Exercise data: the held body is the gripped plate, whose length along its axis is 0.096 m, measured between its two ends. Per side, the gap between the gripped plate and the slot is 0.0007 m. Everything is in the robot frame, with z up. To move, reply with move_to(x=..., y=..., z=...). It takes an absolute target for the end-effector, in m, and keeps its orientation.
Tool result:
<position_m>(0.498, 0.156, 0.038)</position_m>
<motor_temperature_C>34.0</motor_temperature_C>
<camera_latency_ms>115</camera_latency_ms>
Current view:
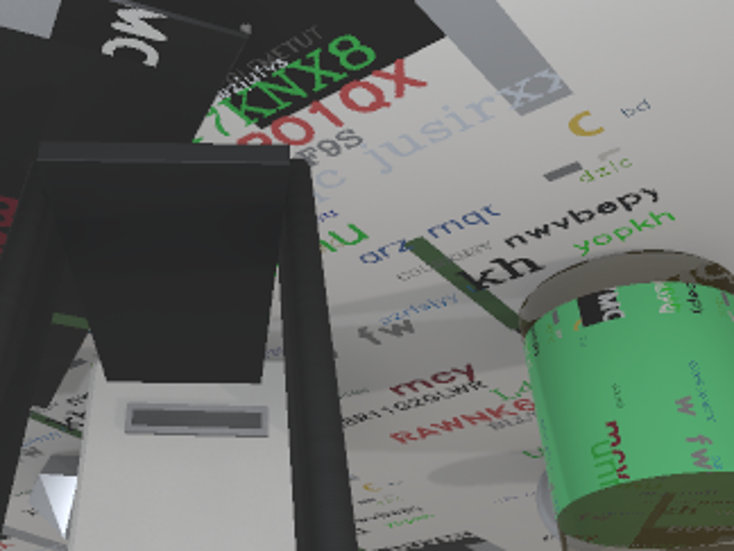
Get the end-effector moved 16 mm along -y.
move_to(x=0.498, y=0.140, z=0.038)
